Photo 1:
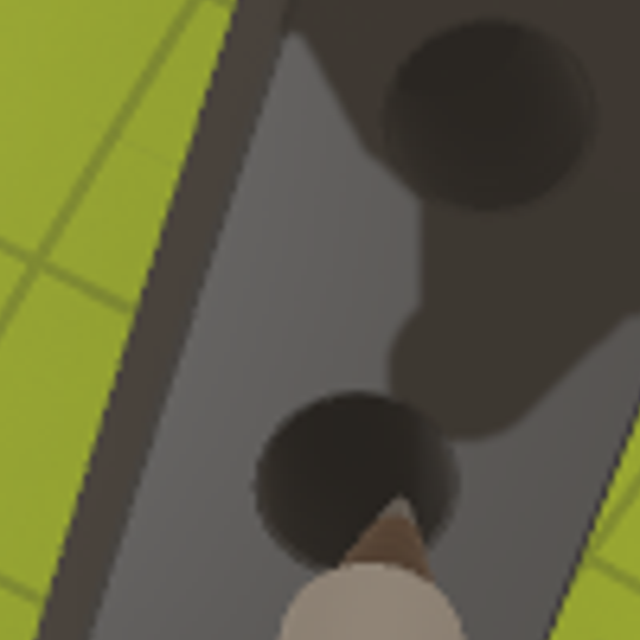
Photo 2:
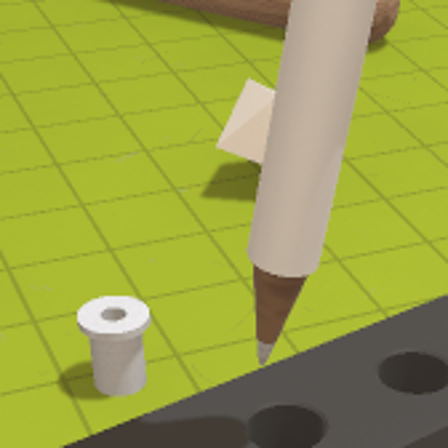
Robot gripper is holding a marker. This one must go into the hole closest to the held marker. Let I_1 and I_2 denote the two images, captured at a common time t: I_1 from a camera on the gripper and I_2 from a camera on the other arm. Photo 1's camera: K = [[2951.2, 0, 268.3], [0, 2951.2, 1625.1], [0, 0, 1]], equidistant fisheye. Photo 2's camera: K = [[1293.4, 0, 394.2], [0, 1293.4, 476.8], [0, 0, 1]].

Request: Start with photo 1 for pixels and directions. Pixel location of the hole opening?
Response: [357, 485]
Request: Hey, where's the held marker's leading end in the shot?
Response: [400, 504]
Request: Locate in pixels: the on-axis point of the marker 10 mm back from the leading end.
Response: [387, 570]
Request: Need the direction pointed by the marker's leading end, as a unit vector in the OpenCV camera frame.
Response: [0.12, -0.73, 0.68]
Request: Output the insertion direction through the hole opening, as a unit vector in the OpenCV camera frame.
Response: [-0.04, -0.67, 0.74]
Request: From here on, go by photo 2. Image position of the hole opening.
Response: [285, 425]
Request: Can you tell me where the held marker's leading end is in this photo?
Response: [261, 363]
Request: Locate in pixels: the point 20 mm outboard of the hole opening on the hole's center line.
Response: [285, 327]
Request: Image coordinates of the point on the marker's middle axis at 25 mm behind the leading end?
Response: [288, 230]
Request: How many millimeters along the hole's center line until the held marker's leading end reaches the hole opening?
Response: 14 mm
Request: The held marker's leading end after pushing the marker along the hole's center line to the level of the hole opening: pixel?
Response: [263, 432]
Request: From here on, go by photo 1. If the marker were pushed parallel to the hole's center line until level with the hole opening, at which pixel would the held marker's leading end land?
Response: [385, 436]
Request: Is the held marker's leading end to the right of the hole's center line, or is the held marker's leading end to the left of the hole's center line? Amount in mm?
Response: 3 mm right
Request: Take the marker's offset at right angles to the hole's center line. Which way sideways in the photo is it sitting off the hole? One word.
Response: right
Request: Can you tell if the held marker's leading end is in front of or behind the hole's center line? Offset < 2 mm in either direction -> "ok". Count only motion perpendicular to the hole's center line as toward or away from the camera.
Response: in front
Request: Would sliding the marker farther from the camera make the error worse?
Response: No
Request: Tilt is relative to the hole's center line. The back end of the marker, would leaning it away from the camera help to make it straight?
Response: No
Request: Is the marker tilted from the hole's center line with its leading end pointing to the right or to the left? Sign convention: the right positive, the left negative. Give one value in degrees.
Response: 10
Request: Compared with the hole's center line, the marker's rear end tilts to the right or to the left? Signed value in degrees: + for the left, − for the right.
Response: 10
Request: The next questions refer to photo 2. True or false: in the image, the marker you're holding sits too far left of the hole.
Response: True
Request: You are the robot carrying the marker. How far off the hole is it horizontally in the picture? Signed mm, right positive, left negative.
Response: -4 mm
